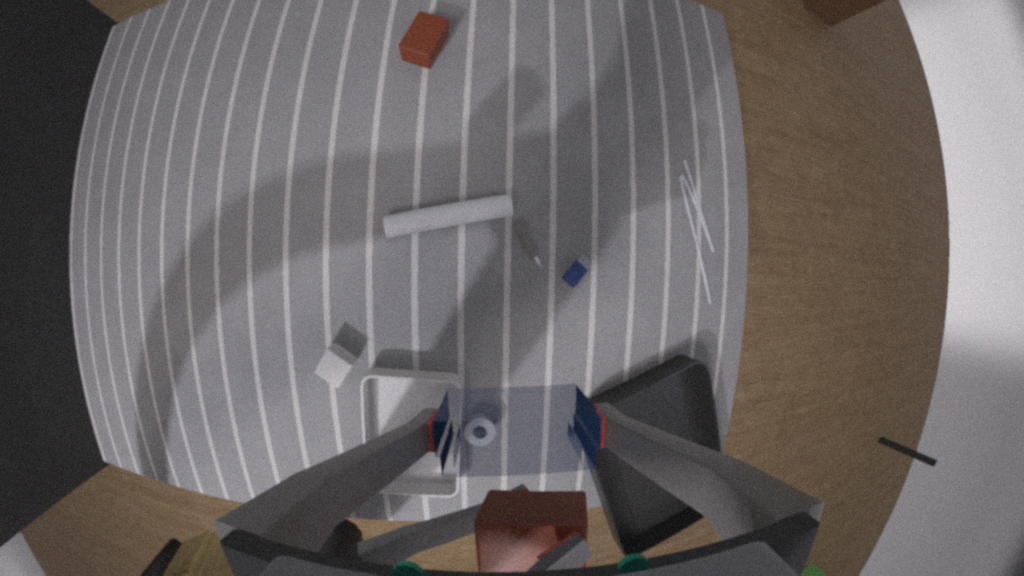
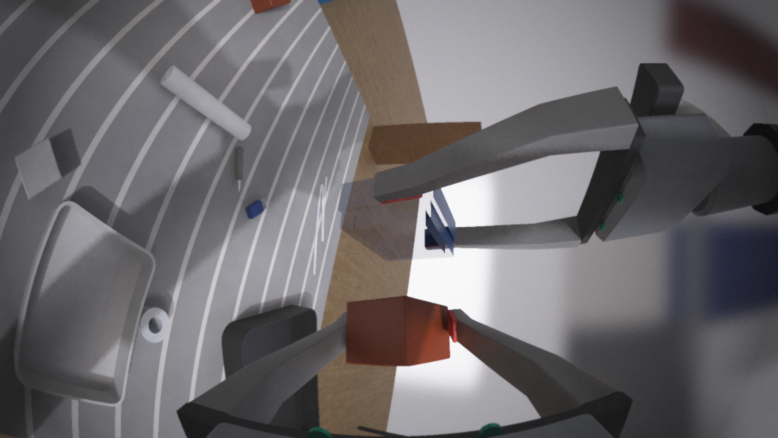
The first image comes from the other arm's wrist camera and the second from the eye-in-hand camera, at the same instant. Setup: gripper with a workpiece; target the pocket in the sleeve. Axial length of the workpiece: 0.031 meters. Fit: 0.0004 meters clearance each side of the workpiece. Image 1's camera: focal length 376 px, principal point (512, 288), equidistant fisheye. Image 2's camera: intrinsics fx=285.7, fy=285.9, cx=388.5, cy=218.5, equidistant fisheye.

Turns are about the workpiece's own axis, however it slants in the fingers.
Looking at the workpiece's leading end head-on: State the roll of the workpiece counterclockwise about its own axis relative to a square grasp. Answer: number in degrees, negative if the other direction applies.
-30
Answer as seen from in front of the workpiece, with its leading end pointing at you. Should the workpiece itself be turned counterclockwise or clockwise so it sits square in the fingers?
Counterclockwise
